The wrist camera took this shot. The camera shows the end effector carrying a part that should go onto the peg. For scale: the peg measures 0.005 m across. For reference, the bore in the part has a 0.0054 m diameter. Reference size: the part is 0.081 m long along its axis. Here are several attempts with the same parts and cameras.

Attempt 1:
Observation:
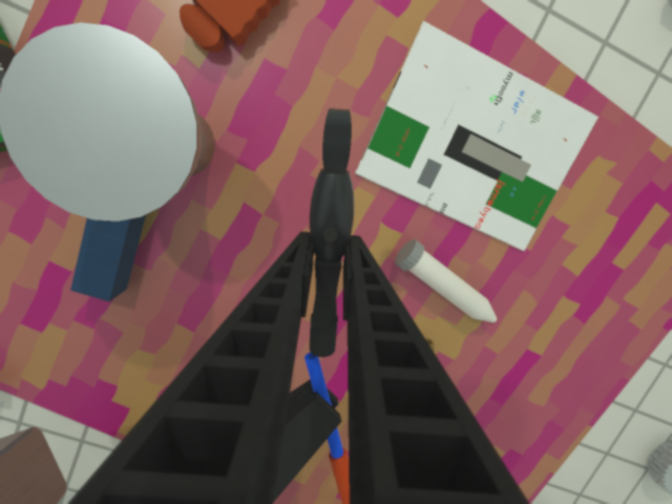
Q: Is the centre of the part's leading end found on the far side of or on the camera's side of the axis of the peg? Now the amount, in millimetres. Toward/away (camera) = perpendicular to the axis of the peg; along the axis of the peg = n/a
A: Camera's side, 2 mm
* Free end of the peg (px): (311,355)

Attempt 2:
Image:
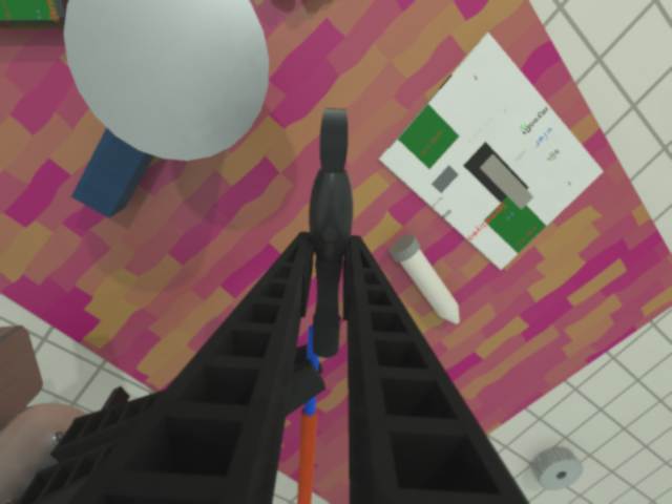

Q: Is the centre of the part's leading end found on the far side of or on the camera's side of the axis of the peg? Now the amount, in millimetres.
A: Camera's side, 16 mm
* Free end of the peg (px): (314,328)

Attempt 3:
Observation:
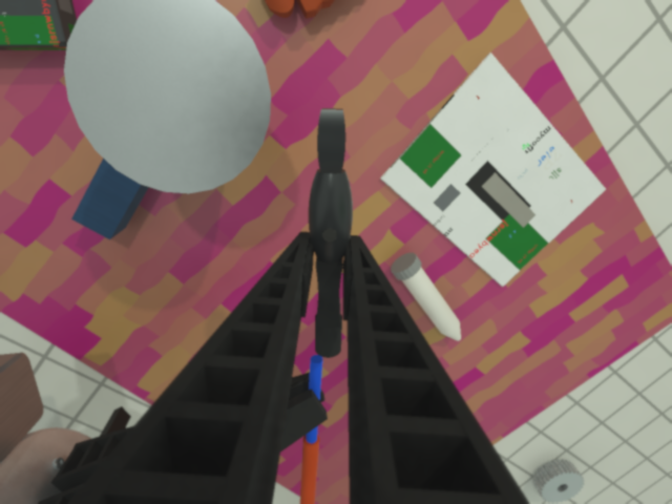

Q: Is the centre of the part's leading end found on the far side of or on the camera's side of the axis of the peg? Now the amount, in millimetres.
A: Camera's side, 10 mm
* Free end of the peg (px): (316,359)

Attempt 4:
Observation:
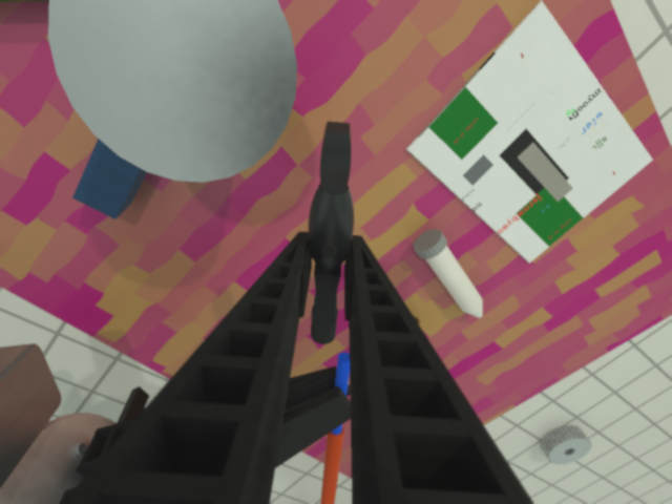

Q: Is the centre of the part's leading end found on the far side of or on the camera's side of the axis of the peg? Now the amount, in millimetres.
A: Far side, 6 mm
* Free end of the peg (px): (344,357)

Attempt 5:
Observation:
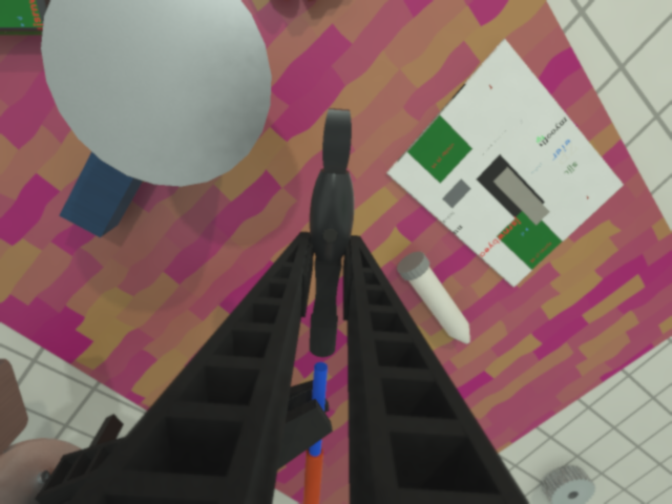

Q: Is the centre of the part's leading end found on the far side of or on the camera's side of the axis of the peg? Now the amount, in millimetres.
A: 0 mm
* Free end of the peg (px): (320,366)

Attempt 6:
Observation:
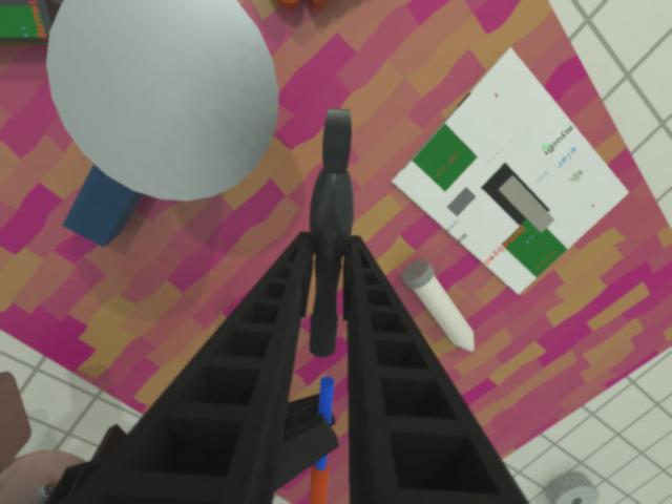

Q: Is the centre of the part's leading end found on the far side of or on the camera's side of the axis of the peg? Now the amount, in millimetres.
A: Far side, 3 mm
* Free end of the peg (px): (327,381)

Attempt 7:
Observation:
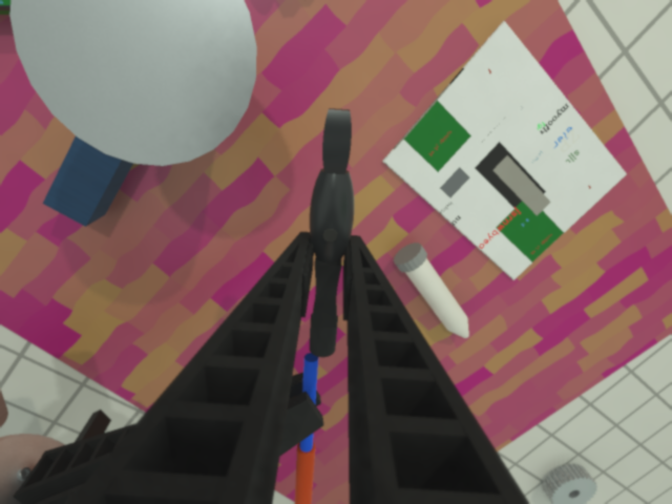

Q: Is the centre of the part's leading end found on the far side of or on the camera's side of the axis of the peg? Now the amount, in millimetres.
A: Far side, 4 mm
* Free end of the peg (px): (311,357)

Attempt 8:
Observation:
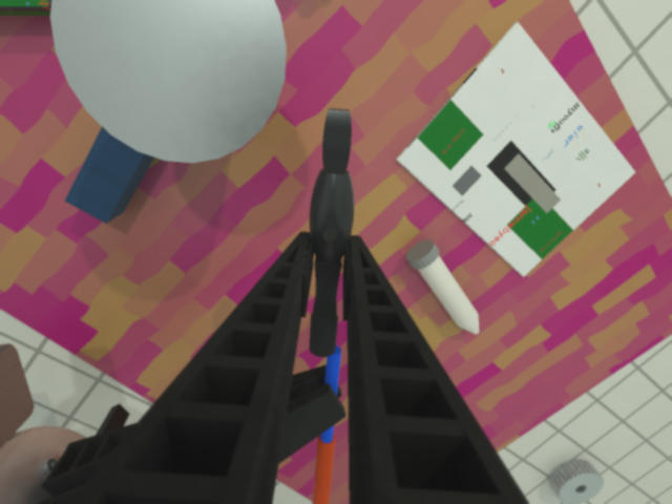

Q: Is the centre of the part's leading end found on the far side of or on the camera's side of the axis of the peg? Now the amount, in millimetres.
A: 0 mm
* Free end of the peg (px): (334,349)
